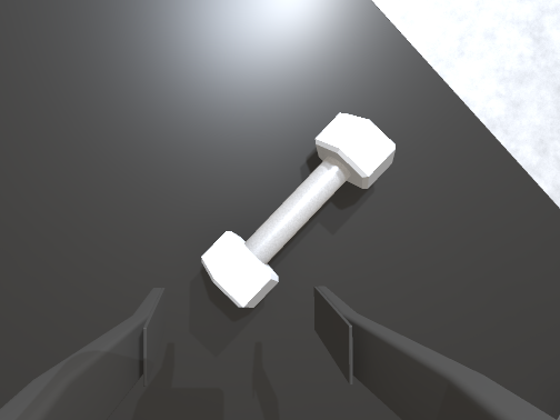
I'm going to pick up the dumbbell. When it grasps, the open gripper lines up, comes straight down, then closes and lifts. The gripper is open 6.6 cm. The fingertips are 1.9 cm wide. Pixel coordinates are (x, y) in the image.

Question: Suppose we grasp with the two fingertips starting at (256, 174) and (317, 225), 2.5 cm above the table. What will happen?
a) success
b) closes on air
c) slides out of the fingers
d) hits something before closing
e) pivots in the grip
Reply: a
